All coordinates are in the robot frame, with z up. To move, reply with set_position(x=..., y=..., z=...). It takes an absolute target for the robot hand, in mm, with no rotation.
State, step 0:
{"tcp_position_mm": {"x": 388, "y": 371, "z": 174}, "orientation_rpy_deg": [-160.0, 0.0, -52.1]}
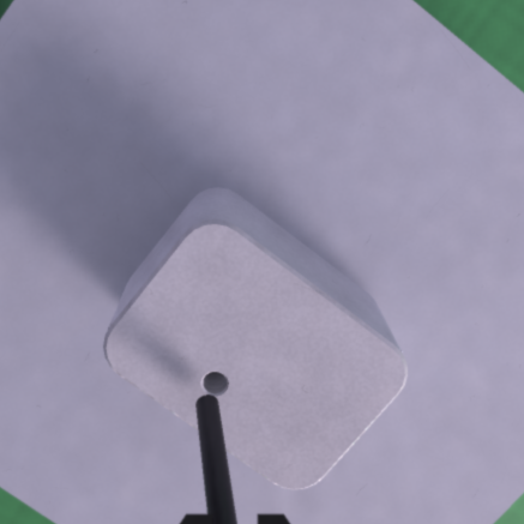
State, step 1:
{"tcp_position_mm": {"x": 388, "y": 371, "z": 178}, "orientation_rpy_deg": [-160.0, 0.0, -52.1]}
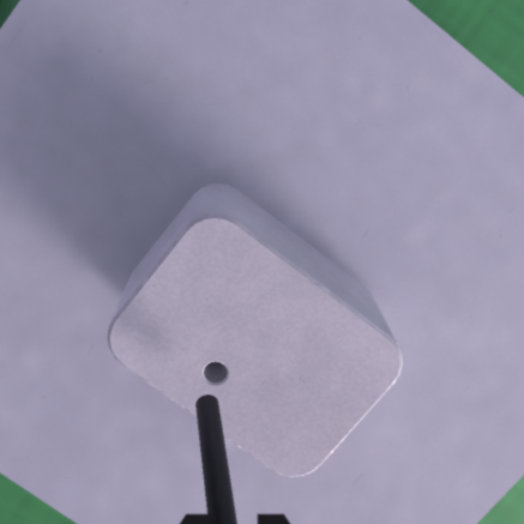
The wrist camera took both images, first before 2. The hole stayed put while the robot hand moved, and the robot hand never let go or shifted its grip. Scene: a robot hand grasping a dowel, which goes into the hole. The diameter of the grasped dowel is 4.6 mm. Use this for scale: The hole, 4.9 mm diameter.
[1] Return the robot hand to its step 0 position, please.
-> set_position(x=388, y=371, z=174)
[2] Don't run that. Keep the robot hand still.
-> set_position(x=388, y=371, z=178)
